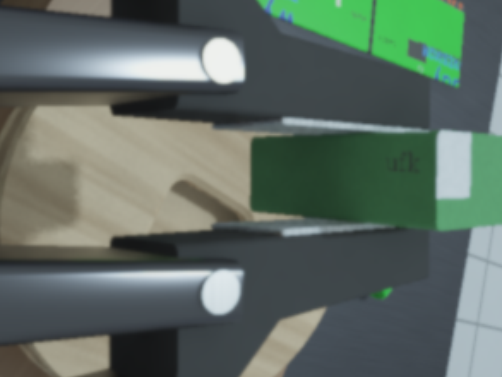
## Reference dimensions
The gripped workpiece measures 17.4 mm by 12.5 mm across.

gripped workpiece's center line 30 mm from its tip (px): [427, 178]
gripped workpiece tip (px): [291, 174]

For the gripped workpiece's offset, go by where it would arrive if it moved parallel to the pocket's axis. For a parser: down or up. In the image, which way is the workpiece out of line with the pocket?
up

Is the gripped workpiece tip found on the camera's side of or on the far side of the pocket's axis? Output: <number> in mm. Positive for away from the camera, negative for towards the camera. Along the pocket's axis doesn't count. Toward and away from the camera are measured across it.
-12.5

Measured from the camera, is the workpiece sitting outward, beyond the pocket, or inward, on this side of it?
Inward
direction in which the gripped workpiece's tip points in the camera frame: [-0.74, -0.02, 0.68]

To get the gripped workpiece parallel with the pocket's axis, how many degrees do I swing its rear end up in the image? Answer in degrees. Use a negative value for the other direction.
+1.2
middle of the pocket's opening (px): [203, 233]
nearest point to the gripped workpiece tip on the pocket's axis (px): [339, 247]
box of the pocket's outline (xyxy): [143, 173, 254, 289]

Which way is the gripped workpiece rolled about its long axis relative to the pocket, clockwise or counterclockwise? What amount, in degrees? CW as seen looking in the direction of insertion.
counterclockwise, 28.8°

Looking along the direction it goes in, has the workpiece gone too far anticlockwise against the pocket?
Yes
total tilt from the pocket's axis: 1.3°
